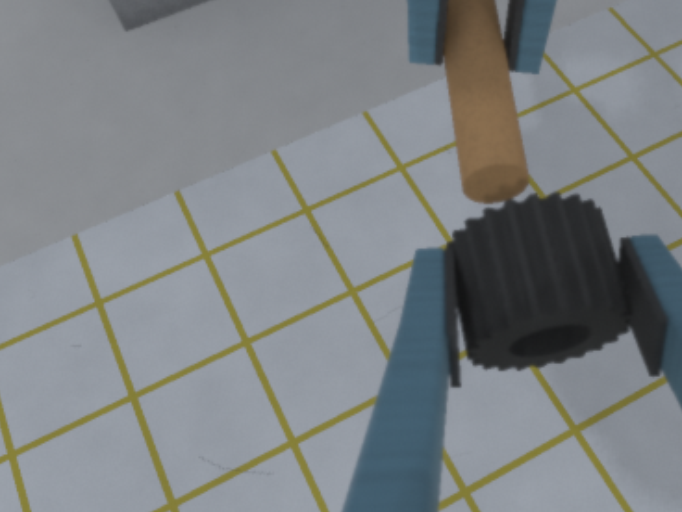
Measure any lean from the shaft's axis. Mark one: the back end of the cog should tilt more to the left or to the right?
left
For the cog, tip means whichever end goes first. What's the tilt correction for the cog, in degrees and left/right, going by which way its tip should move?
4° right
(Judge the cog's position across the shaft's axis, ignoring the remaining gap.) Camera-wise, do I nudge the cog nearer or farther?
farther
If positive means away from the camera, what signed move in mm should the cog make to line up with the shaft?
+1.2 mm
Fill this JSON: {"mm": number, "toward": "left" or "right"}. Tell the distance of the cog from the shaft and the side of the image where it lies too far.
{"mm": 3.5, "toward": "right"}
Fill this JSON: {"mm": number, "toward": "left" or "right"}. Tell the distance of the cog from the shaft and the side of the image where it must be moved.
{"mm": 3.5, "toward": "left"}
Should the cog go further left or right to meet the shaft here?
left
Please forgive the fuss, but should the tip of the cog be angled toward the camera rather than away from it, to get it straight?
No
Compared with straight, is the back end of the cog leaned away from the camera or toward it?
Away from the camera
